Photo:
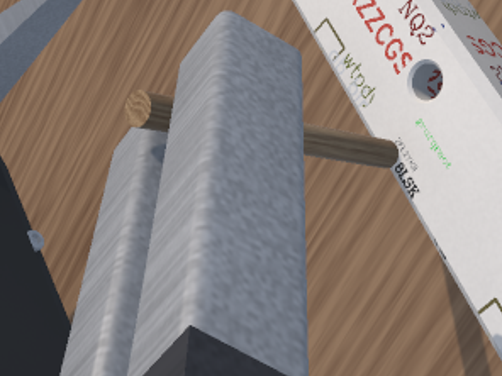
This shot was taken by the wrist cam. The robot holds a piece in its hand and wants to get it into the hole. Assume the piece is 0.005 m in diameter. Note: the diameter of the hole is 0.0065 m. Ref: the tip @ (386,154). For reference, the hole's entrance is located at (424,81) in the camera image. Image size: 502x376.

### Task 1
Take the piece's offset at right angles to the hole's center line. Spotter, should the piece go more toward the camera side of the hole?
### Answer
Yes

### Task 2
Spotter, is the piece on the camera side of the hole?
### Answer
No

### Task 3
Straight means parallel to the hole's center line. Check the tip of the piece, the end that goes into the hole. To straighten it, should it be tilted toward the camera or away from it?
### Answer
Toward the camera

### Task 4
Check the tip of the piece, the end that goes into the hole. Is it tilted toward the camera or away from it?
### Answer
Away from it

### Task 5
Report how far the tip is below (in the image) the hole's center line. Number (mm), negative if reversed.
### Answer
13.5

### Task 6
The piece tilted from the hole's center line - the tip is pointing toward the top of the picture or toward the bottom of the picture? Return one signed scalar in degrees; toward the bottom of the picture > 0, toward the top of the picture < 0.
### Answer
2

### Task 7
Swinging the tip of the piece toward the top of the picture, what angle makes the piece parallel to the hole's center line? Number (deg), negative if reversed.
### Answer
2

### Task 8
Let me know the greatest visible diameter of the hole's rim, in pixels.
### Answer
38

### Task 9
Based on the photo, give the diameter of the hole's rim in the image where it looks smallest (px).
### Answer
30

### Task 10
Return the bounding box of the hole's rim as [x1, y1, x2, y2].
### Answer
[409, 62, 440, 100]

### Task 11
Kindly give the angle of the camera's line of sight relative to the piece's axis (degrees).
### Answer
32

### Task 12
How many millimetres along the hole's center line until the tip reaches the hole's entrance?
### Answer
0.5 mm

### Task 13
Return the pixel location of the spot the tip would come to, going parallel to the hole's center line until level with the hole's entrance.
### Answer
(388,154)
